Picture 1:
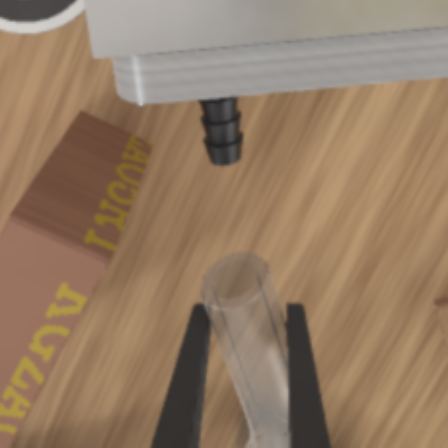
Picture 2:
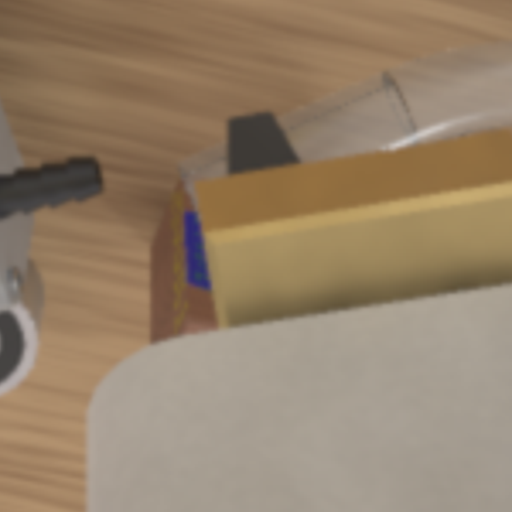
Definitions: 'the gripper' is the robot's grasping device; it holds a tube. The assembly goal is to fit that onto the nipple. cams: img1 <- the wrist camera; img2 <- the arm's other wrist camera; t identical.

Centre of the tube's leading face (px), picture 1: [234, 278]
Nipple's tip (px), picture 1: [225, 157]
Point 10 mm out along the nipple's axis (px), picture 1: [231, 204]
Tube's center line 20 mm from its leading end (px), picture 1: [261, 358]
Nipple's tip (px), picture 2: [98, 174]
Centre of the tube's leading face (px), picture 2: [194, 201]
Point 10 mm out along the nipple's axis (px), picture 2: [158, 161]
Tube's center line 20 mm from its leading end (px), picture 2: [320, 146]
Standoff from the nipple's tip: 15.5 mm
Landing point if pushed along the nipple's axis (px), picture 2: [93, 222]
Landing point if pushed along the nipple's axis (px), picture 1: [224, 199]
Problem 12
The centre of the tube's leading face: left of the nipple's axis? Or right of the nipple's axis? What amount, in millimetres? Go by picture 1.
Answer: 1.1 mm left
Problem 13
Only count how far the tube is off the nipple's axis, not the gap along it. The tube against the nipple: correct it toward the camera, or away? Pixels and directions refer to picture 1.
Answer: away
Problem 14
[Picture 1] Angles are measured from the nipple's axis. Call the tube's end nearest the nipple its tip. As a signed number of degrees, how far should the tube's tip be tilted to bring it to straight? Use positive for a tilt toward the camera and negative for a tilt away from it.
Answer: -7°
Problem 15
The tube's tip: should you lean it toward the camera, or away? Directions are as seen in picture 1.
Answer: away
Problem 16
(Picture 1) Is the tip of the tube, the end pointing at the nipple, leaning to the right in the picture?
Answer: No
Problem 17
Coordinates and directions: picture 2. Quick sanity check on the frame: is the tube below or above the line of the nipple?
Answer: Below
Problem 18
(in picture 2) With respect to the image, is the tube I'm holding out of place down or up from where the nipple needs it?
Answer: down
